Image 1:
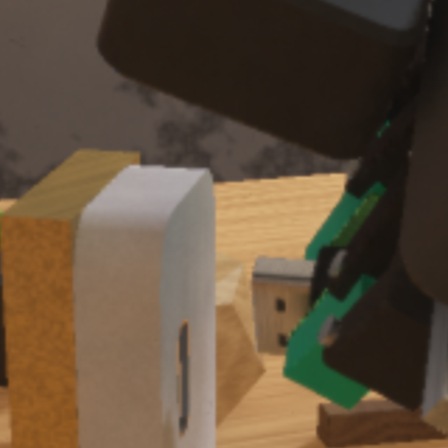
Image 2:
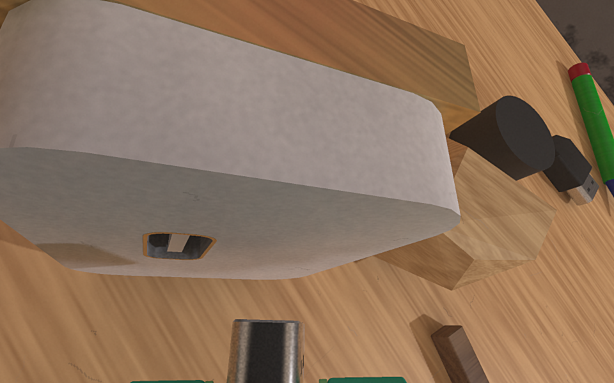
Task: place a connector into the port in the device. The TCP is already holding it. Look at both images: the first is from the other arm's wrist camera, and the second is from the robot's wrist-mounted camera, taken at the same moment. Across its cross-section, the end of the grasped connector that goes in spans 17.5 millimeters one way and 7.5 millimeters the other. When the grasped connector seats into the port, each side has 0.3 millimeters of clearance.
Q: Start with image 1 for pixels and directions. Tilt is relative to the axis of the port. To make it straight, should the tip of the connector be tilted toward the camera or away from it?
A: The tip should be tilted 2° toward the camera.
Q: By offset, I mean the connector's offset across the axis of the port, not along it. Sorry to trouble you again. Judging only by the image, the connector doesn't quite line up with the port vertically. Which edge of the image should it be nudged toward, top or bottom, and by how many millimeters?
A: Bottom, 12.7 mm
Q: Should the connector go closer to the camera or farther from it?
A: Closer
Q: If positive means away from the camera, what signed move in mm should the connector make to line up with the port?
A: -8.5 mm
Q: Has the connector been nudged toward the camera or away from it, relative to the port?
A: Away from it
